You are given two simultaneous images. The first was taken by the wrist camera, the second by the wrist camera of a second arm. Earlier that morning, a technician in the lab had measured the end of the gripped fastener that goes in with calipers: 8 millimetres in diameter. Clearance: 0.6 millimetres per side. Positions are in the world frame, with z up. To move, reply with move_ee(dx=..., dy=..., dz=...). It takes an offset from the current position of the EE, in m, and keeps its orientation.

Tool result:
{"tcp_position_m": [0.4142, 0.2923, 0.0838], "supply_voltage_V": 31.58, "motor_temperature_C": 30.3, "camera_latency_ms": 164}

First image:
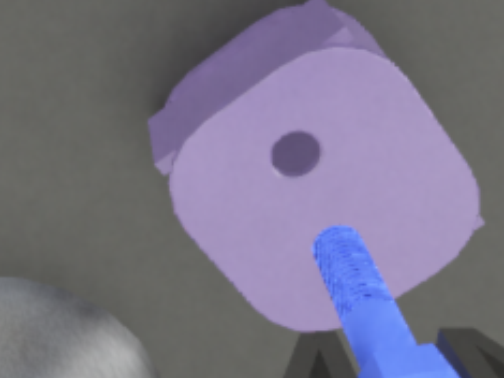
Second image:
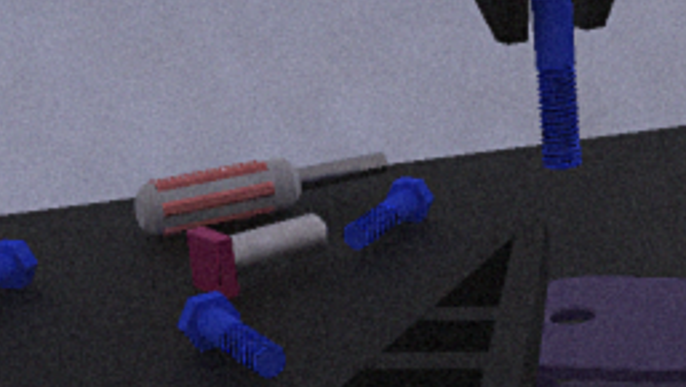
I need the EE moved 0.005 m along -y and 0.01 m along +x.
move_ee(dx=0.0100, dy=-0.0050, dz=0.0000)
